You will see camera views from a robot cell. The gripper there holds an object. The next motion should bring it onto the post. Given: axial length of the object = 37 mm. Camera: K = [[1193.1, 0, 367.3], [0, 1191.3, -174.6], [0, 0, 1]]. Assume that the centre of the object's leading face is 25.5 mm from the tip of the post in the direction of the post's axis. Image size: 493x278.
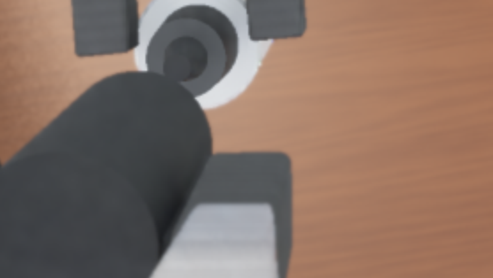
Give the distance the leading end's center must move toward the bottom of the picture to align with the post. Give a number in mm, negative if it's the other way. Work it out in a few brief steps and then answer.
Leading end at (137, 145), post at (177, 68)
Gap along the axis ≈ 25.5 mm
Pushed straight on, it lands at (172, 101)
Its miss has a component of 33.1 px toward the bottom of the picture
Scale that way ≈ 7.21 px/mm
Offset = 33.1 / 7.21 = 4.6 mm
Answer: -4.6
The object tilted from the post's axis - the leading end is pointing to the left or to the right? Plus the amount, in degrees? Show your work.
Leading end at (137, 145)
30 mm back along its center line: (74, 230)
If it were straight, that would be at (74, 224)
The difference has a component of 0.0 px to the left
At about 10.81 px/mm, that's 0.0 / 10.81 = 0.0 mm
Its back end leans asin(0.0 / 30) = 0° that way
Answer: 0 deg
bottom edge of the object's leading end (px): (137, 221)
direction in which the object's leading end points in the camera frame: [0.00, 0.01, 1.00]
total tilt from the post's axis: 1 deg
